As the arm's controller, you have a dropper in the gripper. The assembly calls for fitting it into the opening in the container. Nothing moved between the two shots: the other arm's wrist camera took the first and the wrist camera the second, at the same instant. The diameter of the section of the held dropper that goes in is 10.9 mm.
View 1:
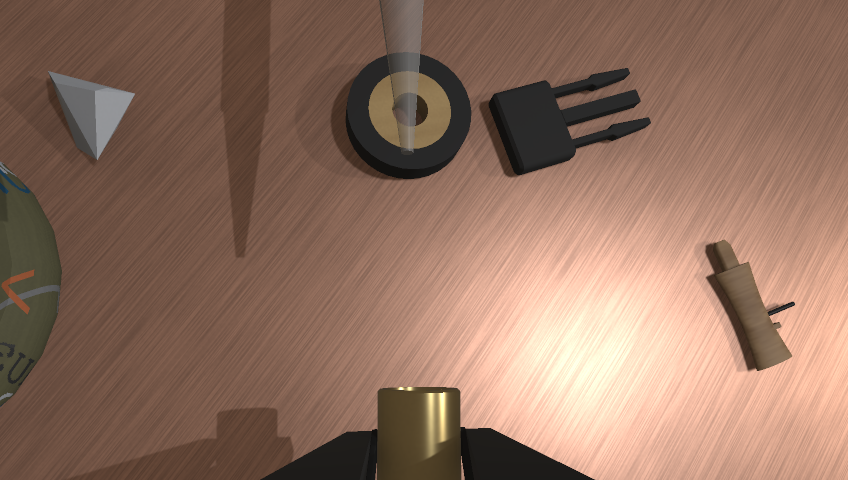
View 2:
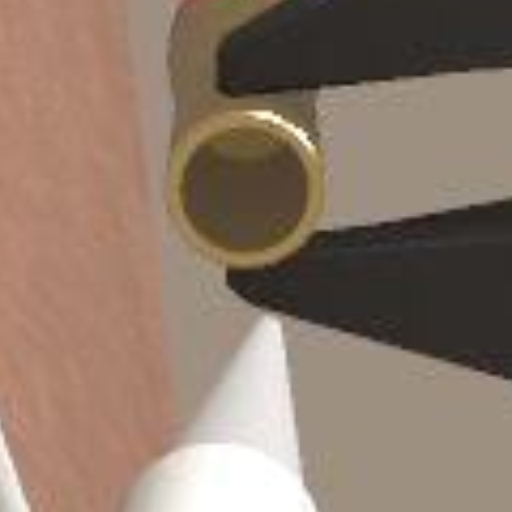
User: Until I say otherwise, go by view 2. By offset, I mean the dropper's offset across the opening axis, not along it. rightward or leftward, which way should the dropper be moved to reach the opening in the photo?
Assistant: leftward
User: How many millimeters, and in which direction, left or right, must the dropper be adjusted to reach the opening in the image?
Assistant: 1.7 mm, left
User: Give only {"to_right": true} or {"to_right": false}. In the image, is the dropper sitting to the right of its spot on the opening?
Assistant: {"to_right": true}
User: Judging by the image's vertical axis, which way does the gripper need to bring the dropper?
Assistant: Up
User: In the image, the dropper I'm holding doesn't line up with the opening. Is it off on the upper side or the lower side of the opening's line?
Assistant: lower
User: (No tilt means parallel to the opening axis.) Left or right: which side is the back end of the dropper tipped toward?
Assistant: Left
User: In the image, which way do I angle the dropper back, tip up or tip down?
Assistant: Tip down
